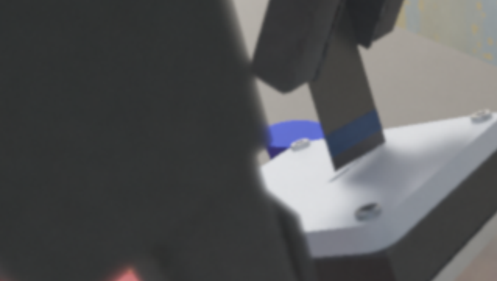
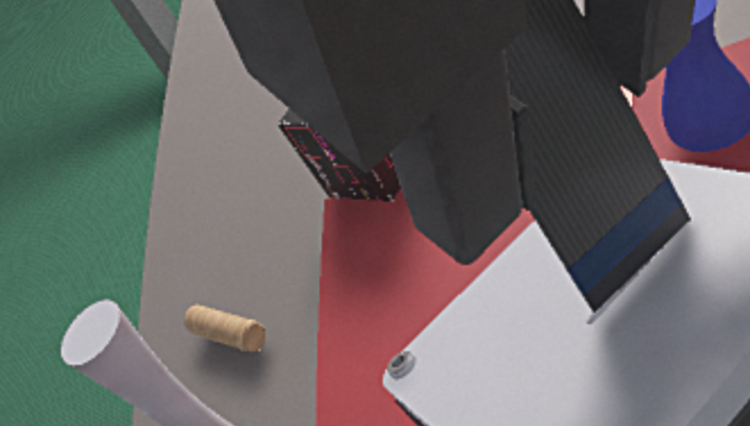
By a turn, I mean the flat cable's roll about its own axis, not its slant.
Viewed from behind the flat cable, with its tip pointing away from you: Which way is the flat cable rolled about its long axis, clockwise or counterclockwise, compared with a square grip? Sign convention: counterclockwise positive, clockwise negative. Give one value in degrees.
-3
